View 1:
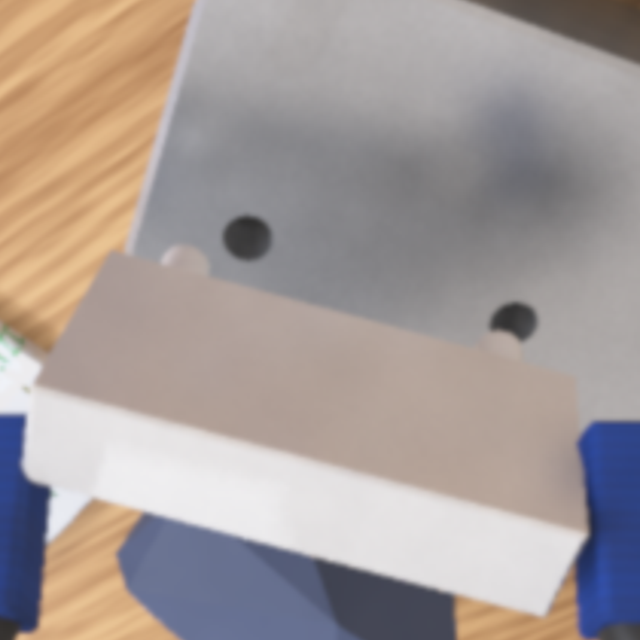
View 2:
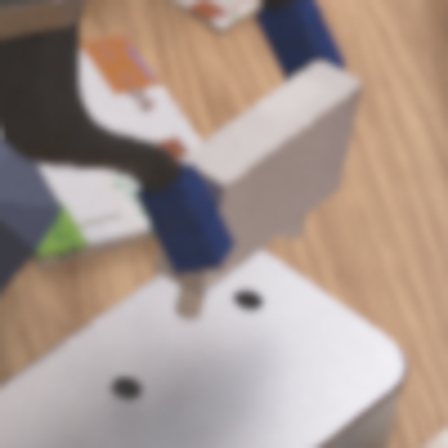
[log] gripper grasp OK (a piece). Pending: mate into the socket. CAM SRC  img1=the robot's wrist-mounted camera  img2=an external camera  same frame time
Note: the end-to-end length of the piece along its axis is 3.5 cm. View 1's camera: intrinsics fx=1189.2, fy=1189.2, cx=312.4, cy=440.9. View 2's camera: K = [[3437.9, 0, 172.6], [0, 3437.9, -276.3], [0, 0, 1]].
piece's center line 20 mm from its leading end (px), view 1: (320, 409)
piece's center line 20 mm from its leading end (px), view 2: (258, 186)
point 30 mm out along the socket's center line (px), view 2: (210, 226)
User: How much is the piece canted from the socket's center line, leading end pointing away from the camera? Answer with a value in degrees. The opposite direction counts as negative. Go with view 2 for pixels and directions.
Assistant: -7
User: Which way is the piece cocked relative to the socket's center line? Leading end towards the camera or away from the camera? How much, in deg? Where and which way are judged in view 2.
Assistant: 7° towards
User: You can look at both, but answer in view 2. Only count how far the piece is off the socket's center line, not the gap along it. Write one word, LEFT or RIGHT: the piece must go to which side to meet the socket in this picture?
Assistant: LEFT
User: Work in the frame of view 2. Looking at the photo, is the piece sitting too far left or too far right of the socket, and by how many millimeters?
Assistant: Too far right, 7.0 mm
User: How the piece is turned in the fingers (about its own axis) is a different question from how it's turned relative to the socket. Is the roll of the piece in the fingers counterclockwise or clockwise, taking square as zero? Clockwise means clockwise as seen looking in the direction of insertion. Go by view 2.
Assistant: clockwise
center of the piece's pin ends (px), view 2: (239, 273)
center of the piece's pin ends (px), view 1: (343, 306)
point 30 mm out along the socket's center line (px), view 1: (396, 419)
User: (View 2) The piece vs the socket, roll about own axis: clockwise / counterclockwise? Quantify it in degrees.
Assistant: 6° counterclockwise
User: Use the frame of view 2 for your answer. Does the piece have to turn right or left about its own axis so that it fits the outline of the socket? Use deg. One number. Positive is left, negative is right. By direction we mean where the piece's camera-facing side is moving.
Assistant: 6
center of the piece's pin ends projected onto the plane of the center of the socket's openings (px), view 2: (227, 336)
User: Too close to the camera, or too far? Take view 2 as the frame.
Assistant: Too far.
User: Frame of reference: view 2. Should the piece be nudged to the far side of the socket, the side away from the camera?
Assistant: No
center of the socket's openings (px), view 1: (383, 281)
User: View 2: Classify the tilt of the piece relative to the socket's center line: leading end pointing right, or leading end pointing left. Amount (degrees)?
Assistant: 1° left
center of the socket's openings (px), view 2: (188, 343)
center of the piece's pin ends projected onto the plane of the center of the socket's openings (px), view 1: (341, 238)
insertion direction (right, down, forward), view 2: [-0.13, 0.82, 0.56]
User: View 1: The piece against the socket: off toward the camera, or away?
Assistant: toward the camera
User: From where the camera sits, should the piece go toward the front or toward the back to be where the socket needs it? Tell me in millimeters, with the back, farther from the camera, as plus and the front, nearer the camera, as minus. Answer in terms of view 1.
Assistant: +6.2 mm
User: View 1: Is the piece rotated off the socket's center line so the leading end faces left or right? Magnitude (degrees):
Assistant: 7° right
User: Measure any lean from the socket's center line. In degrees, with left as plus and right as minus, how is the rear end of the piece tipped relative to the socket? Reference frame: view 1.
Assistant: +7°
